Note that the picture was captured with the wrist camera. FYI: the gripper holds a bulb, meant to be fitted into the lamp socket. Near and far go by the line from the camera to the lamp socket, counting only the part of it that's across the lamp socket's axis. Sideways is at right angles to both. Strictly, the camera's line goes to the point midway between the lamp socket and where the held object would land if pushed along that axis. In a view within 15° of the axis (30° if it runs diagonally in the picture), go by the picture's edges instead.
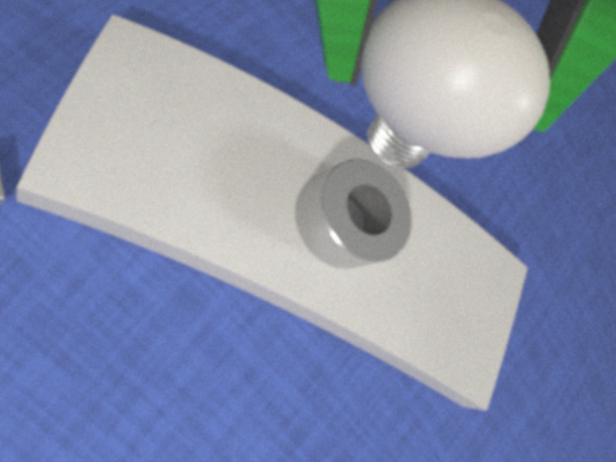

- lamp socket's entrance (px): (369, 209)
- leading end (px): (396, 141)
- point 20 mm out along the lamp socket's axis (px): (425, 190)
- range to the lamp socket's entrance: 13.7 cm
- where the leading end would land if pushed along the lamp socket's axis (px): (326, 176)
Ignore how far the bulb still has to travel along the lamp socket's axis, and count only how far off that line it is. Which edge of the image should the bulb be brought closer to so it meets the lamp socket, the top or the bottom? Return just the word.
bottom
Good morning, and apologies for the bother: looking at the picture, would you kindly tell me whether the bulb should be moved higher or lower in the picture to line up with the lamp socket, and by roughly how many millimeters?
Lower, by 11.2 mm
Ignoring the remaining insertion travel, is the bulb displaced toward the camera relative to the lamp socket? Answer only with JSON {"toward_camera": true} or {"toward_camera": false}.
{"toward_camera": true}
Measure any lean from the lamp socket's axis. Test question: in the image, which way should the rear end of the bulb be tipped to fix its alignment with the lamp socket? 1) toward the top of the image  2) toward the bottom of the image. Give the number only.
2
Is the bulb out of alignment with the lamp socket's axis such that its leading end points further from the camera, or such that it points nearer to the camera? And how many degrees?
further, 15 deg
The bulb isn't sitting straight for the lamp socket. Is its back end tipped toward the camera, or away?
Toward
